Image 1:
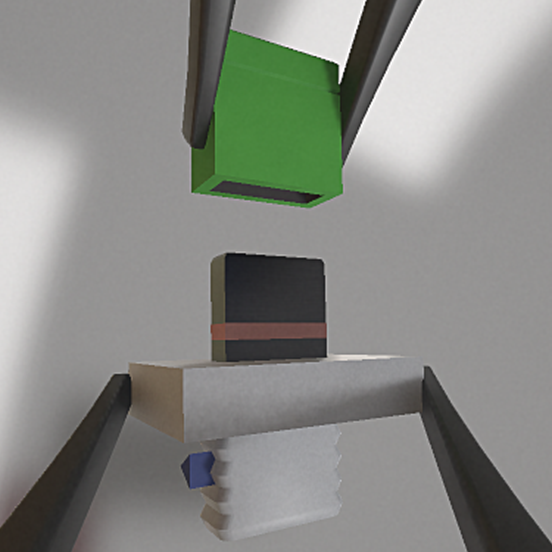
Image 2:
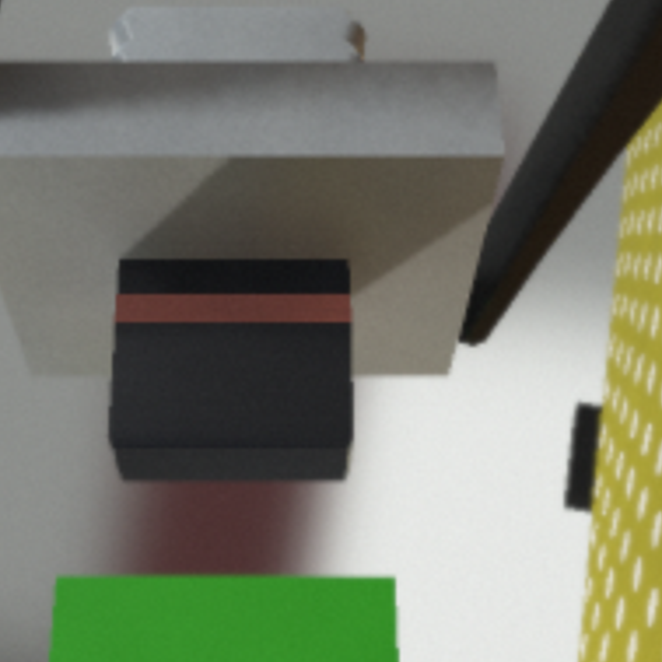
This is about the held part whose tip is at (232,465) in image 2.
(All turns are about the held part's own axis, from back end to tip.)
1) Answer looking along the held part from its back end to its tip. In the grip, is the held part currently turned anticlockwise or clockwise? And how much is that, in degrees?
30° clockwise
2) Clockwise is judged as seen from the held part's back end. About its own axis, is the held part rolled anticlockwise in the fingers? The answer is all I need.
no
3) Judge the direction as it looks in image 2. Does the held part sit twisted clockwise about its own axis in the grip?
no
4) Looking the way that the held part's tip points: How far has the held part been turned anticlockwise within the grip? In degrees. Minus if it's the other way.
-30
